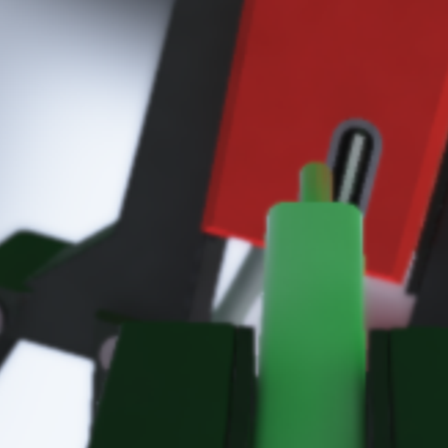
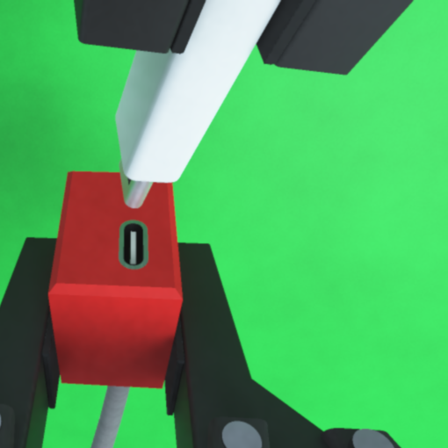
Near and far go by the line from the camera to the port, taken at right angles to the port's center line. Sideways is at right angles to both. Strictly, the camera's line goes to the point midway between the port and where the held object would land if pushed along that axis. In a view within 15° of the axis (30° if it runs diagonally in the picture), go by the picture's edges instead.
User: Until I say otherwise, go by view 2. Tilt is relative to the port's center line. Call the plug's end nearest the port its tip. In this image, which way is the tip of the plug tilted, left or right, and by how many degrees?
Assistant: Left, 13 degrees

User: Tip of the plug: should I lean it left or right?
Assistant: Right.

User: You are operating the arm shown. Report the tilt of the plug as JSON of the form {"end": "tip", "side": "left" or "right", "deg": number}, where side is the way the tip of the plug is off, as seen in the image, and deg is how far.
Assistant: {"end": "tip", "side": "left", "deg": 13}

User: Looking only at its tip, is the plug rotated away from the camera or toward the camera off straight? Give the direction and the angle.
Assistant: Away from the camera, 11°

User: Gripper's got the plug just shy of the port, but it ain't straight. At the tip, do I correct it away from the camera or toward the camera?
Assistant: Toward

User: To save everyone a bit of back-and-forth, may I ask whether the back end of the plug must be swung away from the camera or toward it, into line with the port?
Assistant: Away

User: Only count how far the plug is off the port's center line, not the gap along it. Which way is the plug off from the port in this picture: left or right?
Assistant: left

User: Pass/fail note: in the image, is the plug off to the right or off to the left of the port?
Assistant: Off to the left

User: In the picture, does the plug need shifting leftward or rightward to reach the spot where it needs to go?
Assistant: It needs shifting rightward.

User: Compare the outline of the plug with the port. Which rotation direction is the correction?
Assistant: Clockwise

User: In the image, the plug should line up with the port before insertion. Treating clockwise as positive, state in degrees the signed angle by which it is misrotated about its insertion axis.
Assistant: -10°

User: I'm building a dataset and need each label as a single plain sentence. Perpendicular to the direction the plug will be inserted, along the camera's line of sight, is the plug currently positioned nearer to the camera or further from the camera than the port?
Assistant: It is positioned further from the camera.

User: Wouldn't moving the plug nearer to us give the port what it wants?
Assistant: Yes

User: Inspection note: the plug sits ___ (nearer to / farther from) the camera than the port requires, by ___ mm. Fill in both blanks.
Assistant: Farther from, 1.0 mm
